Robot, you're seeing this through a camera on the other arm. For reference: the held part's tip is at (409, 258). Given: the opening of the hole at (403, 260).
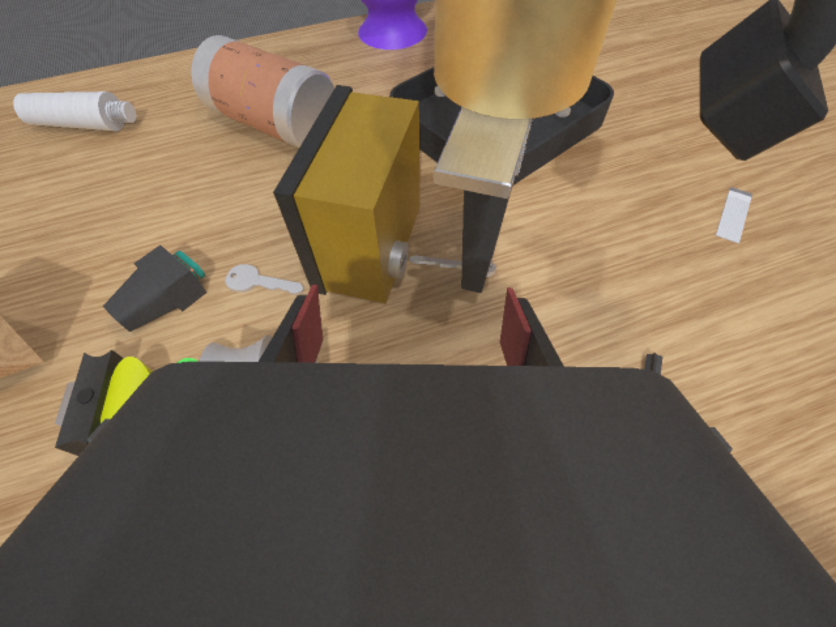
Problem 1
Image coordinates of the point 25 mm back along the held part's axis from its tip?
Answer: (451, 264)
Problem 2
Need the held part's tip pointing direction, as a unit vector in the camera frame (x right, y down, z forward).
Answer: [-0.98, -0.14, 0.10]
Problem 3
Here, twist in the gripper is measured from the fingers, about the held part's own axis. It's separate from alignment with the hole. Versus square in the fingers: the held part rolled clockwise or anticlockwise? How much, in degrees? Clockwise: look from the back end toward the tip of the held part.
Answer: Hard to tell from this view: somewhere between 40 degrees clockwise and 4 degrees anticlockwise. A closer look or another angle would help.
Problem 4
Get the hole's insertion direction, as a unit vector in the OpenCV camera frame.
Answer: [-0.97, -0.21, 0.15]
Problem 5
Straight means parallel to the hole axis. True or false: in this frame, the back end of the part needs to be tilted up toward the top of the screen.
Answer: False
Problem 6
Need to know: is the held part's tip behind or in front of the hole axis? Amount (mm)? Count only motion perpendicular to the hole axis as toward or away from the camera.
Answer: Can't tell exactly from this view: somewhere between 9.0 mm in front and 8.0 mm behind. I'd look again from closer, or from another side.
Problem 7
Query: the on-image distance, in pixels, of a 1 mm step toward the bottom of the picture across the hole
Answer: 1.7
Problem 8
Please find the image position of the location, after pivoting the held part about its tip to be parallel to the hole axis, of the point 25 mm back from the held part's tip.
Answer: (450, 266)
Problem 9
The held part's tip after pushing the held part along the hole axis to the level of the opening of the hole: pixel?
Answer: (405, 257)
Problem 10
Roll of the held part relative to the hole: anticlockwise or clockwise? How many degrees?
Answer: Unclear from this view: somewhere between 57 degrees clockwise and 14 degrees clockwise. A closer look or another angle would help.
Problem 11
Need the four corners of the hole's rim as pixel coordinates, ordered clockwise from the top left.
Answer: (405, 253), (405, 256), (401, 268), (401, 265)
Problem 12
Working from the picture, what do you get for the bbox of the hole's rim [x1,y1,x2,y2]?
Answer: [401, 253, 405, 268]
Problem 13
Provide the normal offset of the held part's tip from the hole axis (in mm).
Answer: 3.3
